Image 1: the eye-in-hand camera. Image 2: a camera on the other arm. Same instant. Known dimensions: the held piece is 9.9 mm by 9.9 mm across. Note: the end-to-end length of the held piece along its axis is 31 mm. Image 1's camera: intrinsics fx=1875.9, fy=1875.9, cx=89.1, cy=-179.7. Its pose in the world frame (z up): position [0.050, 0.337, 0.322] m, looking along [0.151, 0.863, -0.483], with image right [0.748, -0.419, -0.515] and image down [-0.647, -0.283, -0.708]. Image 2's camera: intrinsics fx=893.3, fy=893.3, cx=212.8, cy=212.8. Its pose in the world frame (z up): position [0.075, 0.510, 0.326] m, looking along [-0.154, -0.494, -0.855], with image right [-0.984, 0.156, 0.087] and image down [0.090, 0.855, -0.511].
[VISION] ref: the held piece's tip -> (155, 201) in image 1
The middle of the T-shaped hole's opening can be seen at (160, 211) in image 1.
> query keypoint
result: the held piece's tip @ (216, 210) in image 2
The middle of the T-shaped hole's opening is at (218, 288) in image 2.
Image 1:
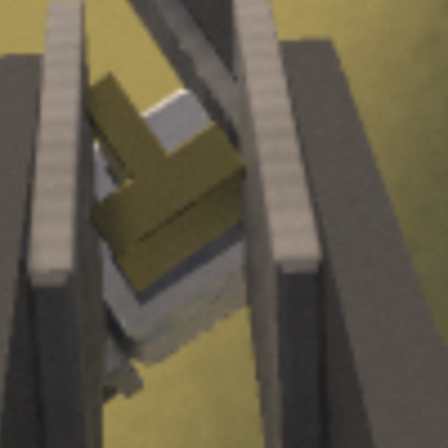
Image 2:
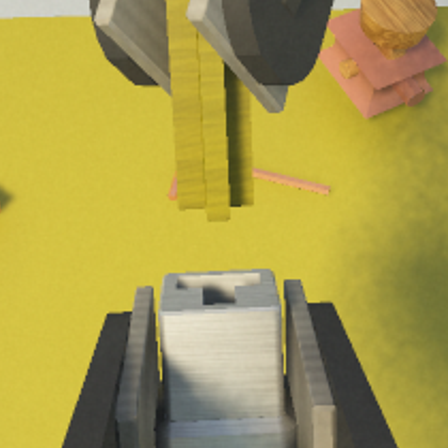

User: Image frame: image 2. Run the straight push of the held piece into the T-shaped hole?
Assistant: Not yet. Turn the held piece 2° clockwise, as seen from its tail end. Then slide it straight in.
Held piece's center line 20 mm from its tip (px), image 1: (143, 168)
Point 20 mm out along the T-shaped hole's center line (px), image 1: (151, 181)
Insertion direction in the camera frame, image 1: [0.07, 0.30, 0.95]
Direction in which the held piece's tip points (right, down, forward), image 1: [0.07, 0.30, 0.95]
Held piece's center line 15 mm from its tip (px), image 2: (211, 94)
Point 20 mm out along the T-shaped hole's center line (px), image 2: (211, 138)
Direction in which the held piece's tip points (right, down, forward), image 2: [0.05, 0.96, 0.26]
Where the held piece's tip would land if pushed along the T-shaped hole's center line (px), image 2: (220, 288)
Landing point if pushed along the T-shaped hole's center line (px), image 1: (159, 215)
